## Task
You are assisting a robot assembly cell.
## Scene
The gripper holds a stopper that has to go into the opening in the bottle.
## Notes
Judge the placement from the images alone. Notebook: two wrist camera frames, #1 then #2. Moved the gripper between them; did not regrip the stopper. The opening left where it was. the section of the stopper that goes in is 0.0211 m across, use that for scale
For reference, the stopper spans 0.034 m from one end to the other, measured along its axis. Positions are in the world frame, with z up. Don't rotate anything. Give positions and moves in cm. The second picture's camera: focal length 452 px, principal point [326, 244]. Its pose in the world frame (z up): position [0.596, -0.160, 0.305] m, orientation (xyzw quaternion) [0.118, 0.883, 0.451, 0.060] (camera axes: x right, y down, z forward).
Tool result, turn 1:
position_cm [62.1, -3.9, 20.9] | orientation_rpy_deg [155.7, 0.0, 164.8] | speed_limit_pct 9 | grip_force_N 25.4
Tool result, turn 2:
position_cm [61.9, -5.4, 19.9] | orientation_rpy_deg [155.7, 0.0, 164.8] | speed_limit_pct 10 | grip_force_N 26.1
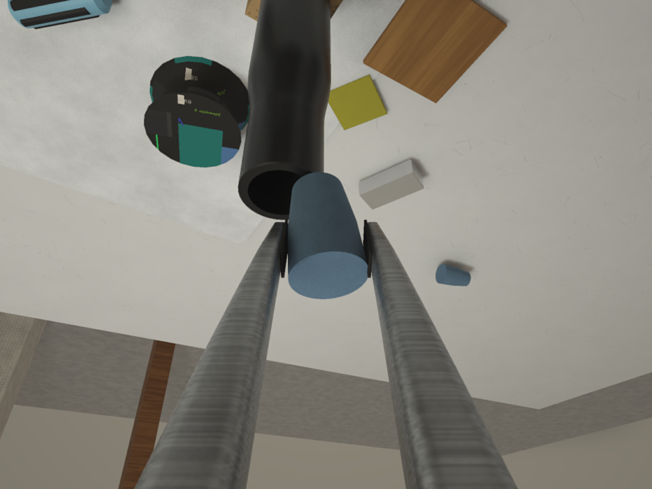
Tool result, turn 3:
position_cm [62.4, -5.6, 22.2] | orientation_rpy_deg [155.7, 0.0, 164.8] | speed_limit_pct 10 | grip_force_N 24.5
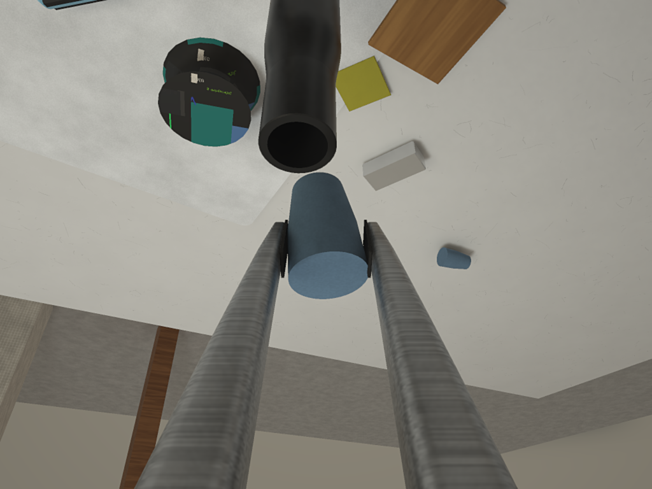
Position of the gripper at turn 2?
[61.9, -5.4, 19.9]
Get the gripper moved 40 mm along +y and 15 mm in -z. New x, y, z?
[62.4, -1.6, 20.7]
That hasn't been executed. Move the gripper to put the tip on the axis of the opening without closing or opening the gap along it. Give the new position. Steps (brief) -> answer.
Now at [62.4, -5.6, 22.2]
Move by [0.8, 0.1, 0.0]
x: 62.4 + 0.8 = 63.2
y: -5.6 + 0.1 = -5.5
z: 22.2 + 0.0 = 22.2
So: [63.2, -5.5, 22.2]
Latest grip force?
24.5 N
